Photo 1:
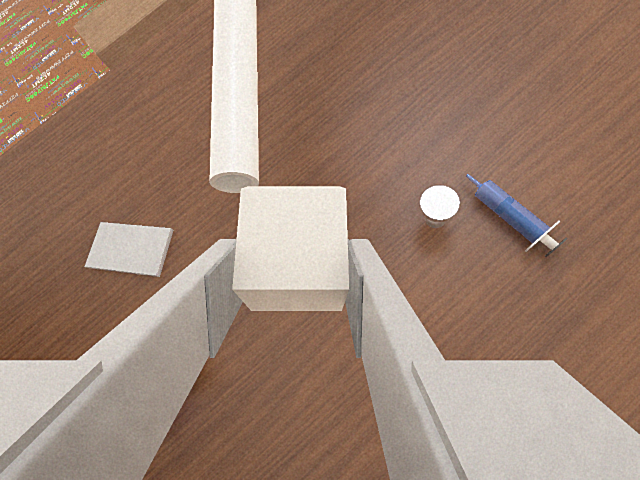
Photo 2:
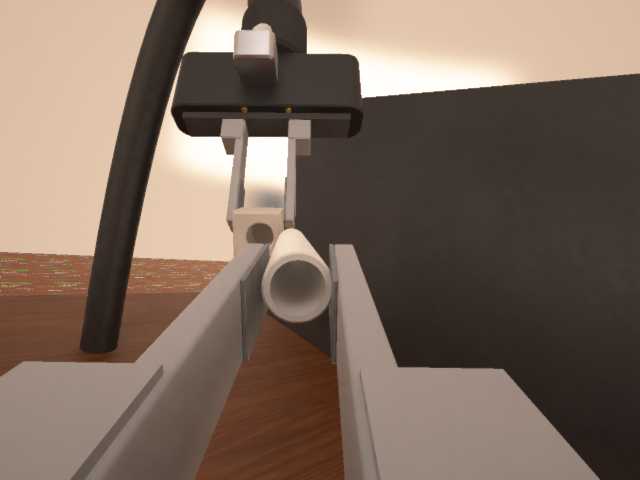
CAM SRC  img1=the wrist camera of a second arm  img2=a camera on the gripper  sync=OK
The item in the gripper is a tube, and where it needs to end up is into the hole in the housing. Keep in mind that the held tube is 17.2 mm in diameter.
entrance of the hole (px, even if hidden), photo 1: (291, 207)
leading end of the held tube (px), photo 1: (234, 183)
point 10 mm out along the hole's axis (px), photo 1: (292, 182)
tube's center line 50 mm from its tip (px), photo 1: (235, 68)
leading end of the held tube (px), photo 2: (291, 242)
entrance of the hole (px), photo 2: (259, 237)
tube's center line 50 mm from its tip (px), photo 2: (292, 250)
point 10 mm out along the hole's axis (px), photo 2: (257, 239)
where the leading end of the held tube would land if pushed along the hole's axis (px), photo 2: (292, 239)
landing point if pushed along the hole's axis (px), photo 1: (232, 209)
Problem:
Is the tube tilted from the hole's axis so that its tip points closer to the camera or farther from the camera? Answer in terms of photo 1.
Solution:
farther
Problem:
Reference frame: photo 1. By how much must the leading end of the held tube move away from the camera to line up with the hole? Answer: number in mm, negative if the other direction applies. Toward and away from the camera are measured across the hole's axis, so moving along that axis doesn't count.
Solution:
-5.2
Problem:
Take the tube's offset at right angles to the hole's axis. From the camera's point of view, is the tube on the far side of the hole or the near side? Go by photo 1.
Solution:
The far side
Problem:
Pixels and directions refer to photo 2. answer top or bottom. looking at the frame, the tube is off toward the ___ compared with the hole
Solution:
bottom
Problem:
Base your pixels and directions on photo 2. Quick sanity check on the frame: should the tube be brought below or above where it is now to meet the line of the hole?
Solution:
Above
